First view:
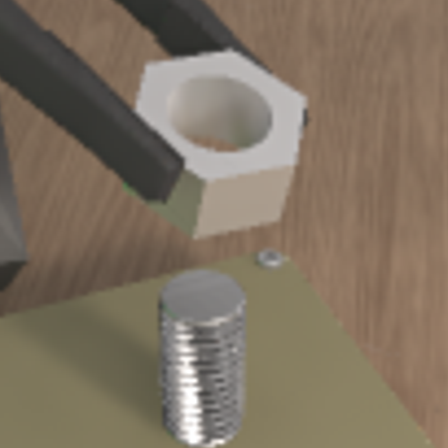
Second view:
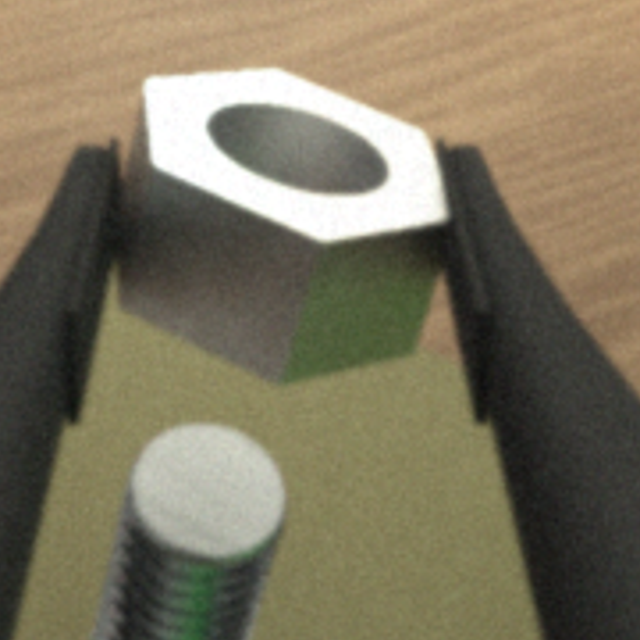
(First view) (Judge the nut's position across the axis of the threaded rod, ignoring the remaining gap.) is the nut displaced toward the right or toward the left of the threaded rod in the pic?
toward the right

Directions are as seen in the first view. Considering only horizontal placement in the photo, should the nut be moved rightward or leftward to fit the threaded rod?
It should be moved leftward.

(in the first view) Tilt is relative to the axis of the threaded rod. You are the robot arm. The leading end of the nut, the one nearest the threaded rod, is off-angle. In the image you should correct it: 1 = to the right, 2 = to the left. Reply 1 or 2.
1

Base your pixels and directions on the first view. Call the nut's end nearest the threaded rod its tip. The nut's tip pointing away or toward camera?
away
